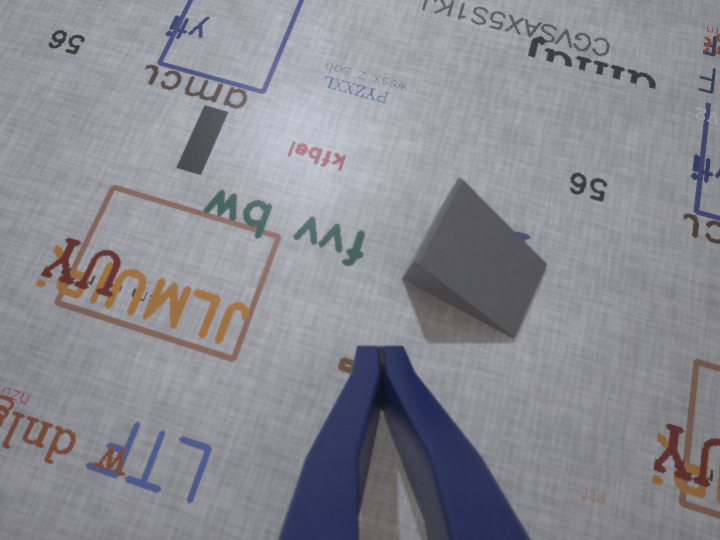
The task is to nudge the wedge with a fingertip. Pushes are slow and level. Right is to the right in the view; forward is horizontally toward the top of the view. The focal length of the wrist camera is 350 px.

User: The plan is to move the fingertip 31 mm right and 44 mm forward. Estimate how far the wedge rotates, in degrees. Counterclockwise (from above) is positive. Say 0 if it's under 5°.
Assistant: -7

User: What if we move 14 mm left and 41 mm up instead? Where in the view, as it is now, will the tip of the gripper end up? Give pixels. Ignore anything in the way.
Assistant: (346, 376)
